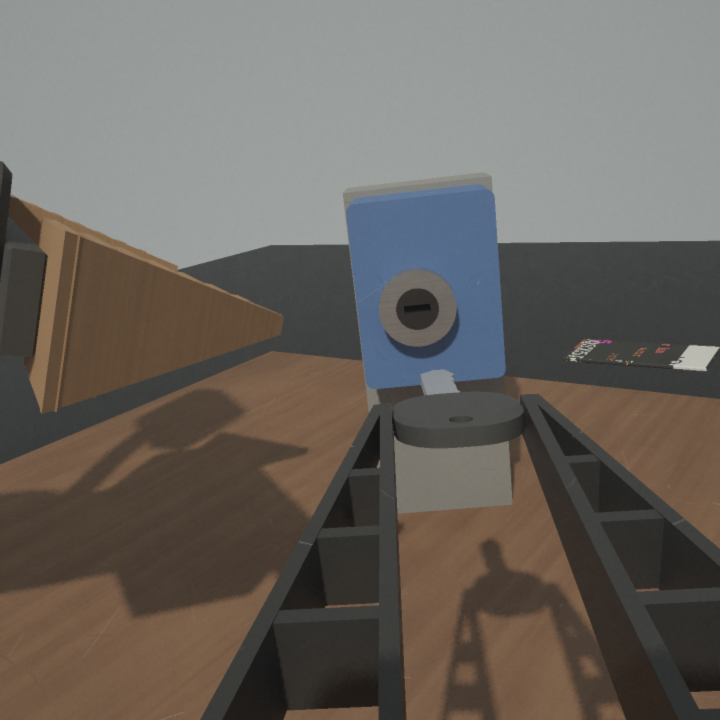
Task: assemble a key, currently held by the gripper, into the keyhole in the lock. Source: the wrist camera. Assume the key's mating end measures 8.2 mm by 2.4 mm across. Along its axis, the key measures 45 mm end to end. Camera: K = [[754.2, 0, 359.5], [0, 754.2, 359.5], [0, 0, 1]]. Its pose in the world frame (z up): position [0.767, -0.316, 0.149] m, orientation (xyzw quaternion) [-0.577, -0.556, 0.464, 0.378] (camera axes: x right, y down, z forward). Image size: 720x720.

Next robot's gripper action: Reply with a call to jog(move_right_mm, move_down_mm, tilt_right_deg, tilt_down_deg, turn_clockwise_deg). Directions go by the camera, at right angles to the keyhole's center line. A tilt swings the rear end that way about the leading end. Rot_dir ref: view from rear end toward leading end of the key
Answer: jog(-2.4, 5.6, -2, 5, -2)
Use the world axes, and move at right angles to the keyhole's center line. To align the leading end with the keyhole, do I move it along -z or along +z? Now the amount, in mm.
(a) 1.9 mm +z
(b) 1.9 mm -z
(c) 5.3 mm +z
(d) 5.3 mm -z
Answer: d
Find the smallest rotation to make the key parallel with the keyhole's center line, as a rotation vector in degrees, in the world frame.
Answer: [0, 5, -3]
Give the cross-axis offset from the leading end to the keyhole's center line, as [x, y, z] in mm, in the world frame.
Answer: [0.0, -3.0, -5.3]
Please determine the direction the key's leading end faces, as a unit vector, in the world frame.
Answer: [-0.99, -0.05, -0.09]
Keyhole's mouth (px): [417, 309]
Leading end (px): [438, 375]
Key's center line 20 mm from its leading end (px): [448, 398]
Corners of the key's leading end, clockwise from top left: [432, 370], [444, 369], [444, 379], [433, 380]
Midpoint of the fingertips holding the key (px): [456, 416]
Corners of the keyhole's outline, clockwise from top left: [403, 306], [430, 303], [431, 312], [404, 314]
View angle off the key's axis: 14 degrees
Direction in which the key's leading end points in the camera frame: [0.01, -0.20, 0.98]
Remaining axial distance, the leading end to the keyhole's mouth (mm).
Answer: Hard to tell when looking along the axis: about 71 to 97 mm. A side view would settle it.
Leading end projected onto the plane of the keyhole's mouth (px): [425, 292]
